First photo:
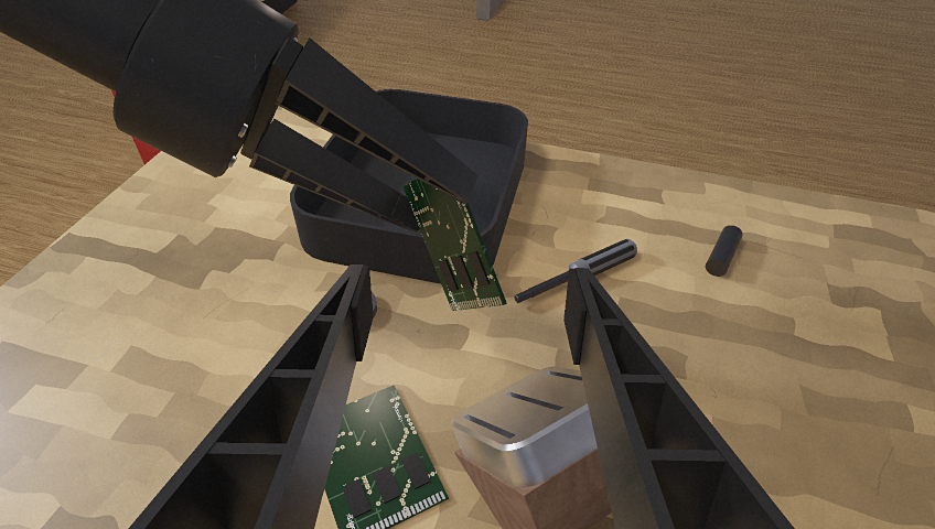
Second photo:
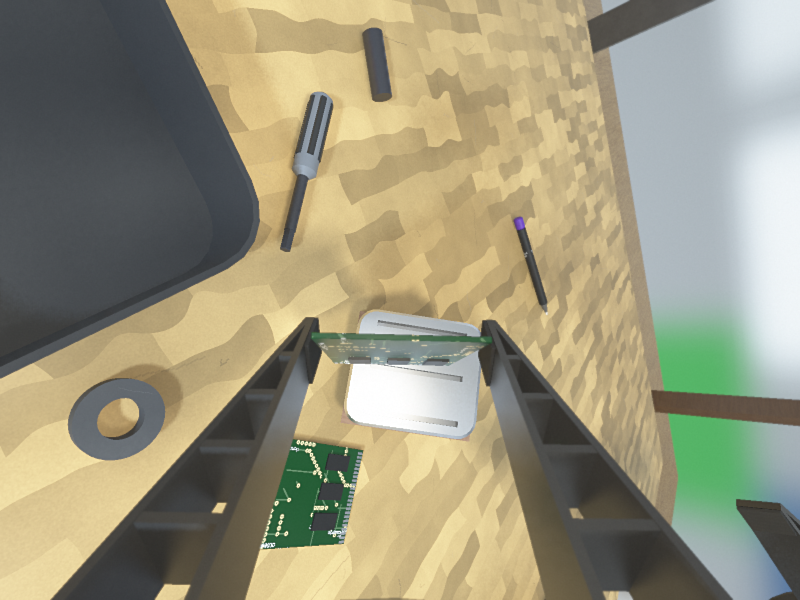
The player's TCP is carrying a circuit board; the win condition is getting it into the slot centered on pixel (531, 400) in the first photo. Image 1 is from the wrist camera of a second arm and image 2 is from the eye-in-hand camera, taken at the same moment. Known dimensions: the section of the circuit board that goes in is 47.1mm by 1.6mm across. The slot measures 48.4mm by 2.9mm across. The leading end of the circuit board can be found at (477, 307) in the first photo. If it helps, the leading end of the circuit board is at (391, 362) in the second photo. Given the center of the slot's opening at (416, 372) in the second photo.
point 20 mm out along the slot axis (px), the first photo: (515, 357)
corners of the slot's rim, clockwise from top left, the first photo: (504, 394), (509, 391), (564, 407), (558, 410)
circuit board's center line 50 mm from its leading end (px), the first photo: (436, 203)
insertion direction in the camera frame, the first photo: [0.36, 0.93, 0.05]
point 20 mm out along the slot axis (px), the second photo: (421, 368)
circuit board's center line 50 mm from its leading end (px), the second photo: (399, 345)
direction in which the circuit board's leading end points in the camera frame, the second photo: [-0.06, 0.24, 0.97]
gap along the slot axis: 44 mm
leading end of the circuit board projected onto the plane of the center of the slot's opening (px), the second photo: (387, 371)
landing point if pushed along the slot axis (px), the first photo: (512, 397)
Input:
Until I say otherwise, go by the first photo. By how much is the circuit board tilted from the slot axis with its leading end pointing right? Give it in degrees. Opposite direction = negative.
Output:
0
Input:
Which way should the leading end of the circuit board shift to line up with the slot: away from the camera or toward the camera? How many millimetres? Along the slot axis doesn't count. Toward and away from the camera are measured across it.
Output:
toward, 13 mm
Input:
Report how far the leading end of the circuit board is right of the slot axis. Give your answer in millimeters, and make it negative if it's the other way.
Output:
-7
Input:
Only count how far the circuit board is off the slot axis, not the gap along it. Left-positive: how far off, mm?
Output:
7 mm
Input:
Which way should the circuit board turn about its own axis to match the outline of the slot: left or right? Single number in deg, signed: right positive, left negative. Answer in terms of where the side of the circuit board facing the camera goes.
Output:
-7
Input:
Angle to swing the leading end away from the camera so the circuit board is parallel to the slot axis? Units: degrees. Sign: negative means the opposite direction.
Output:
0
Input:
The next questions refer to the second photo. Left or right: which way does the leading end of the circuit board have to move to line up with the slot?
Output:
right
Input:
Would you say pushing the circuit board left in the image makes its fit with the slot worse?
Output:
Yes
